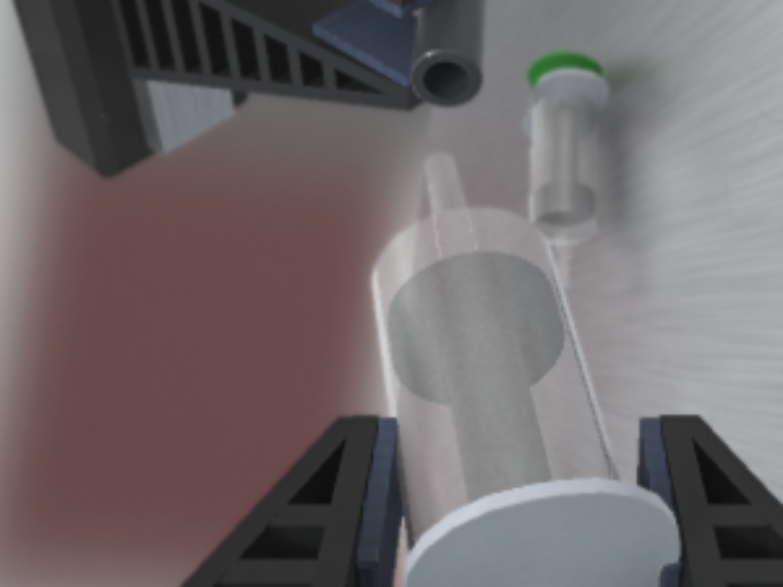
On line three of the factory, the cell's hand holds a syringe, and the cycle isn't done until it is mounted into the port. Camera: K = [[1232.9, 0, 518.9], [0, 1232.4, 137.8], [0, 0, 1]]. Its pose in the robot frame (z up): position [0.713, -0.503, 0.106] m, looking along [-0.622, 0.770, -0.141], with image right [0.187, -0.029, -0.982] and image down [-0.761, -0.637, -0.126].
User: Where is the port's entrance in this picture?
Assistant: (446, 80)
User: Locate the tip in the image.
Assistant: (439, 163)
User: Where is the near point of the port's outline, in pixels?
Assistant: (447, 61)
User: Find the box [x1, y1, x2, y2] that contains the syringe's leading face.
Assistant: [424, 151, 453, 174]
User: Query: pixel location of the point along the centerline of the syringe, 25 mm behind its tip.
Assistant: (466, 287)
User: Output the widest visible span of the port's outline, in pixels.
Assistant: 47
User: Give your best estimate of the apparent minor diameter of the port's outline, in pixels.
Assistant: 37
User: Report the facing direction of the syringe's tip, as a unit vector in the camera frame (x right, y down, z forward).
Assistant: [-0.19, -0.62, 0.76]
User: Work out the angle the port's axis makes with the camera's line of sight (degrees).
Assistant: 37
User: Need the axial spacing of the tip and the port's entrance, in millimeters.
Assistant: 13.3
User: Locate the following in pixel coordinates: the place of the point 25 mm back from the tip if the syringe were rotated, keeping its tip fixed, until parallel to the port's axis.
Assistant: (428, 289)
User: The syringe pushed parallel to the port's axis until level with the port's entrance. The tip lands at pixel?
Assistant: (444, 106)
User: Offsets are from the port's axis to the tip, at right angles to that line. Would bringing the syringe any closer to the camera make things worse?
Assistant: No
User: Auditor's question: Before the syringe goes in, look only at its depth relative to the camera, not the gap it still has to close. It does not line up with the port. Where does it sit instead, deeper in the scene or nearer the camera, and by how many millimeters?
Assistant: Deeper in the scene, 4.9 mm
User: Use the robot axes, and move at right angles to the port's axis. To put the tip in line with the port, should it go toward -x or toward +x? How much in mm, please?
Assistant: 4.9 mm +x
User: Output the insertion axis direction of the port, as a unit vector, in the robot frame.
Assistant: [0.00, 1.00, -0.04]
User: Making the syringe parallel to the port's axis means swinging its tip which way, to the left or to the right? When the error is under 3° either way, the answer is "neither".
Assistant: right
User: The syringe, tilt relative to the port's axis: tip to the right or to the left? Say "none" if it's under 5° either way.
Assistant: left
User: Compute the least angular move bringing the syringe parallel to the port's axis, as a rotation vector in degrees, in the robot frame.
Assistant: [-11, 0, -2]
